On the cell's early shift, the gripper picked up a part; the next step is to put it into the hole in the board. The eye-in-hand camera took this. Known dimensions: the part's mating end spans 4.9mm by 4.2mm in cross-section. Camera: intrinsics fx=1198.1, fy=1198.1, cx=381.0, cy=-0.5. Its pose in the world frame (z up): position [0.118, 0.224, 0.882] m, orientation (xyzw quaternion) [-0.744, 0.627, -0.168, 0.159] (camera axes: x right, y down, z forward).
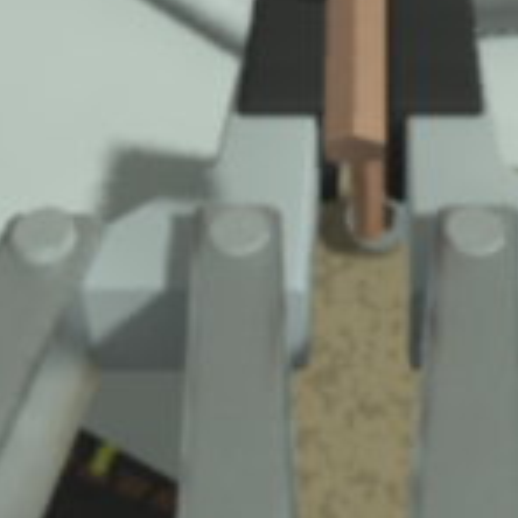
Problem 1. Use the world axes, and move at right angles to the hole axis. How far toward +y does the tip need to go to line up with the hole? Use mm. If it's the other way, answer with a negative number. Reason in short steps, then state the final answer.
Move to the right ≈ 1.3 mm, along [0.01, -1.00, 0.00]
Move away from the viewer ≈ 6.3 mm, along [1.00, 0.01, 0.00]
y: 1.3 × -1.0 + 6.3 × 0.01 = -1.2 mm
Final answer: -1.2

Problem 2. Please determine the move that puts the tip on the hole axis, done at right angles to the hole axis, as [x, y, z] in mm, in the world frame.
[6.4, -1.2, 0.0]

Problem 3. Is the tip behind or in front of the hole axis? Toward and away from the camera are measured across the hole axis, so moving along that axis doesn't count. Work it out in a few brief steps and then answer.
Tip at [368, 227], hole at [378, 216]
Gap along the axis ≈ 15.2 mm
Pushed straight in, it lands at [364, 254]
Its miss has a component of 40.3 px toward the viewer
Scale that way ≈ 6.34 px/mm
Offset = 40.3 / 6.34 = 6.4 mm
Final answer: in front

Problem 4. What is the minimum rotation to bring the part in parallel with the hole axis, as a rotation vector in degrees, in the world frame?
[4, -6, 0]

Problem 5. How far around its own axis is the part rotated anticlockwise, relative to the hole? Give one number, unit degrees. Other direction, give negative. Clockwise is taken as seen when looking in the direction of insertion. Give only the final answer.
9

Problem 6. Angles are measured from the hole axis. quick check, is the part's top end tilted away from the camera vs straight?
yes
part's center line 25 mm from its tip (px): [366, 148]
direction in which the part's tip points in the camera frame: [0.00, 0.55, 0.84]
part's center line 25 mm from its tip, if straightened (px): [376, 171]
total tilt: 7°
